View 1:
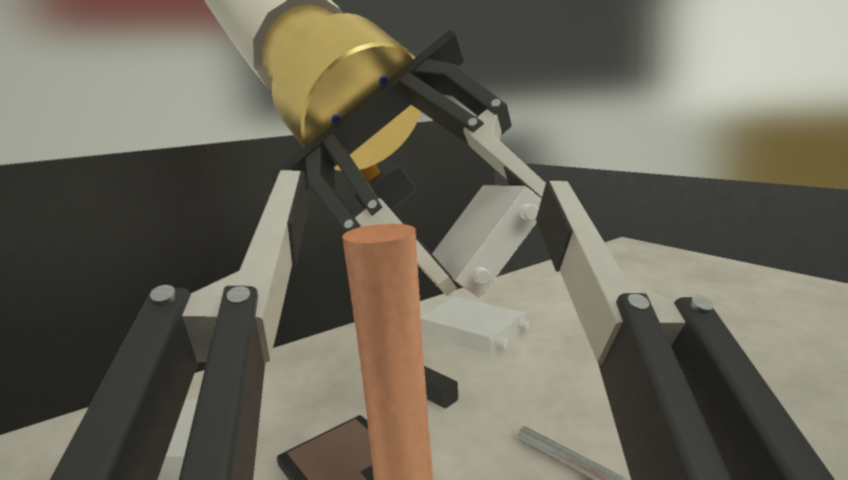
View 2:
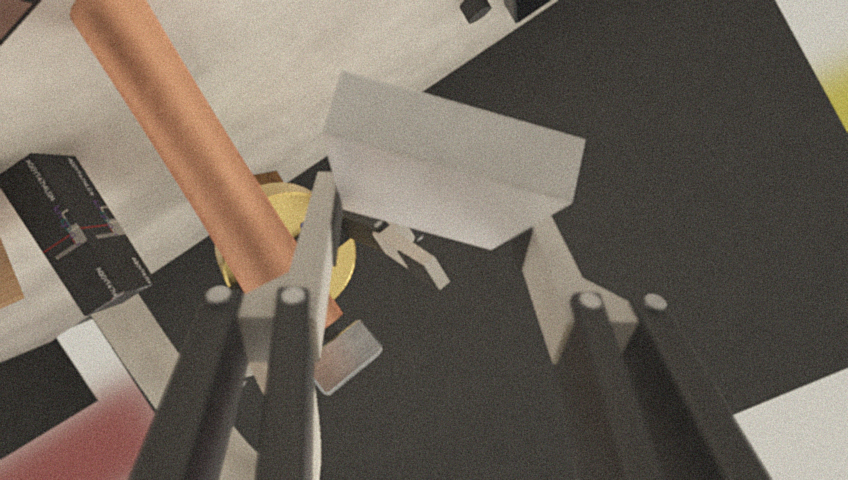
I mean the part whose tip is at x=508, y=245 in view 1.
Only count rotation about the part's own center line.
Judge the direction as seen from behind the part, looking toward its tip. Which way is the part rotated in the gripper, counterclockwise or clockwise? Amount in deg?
Clockwise, 14°
